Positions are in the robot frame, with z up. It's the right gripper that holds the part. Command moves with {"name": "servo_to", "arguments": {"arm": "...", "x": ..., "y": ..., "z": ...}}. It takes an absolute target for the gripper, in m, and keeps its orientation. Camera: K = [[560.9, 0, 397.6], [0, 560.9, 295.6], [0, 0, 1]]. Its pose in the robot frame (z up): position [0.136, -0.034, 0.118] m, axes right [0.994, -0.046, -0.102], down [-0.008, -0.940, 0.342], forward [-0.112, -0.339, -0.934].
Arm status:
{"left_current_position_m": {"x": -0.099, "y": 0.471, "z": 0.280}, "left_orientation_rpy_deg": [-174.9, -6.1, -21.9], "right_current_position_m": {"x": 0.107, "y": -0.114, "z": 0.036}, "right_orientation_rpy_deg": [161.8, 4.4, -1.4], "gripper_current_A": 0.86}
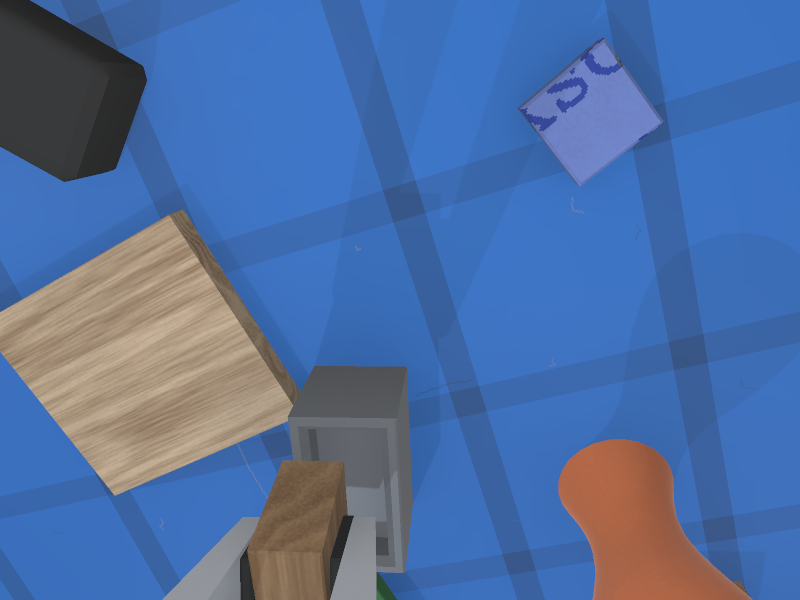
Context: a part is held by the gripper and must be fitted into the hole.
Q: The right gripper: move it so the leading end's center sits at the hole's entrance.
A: {"name": "servo_to", "arguments": {"arm": "right", "x": 0.112, "y": -0.115, "z": 0.029}}
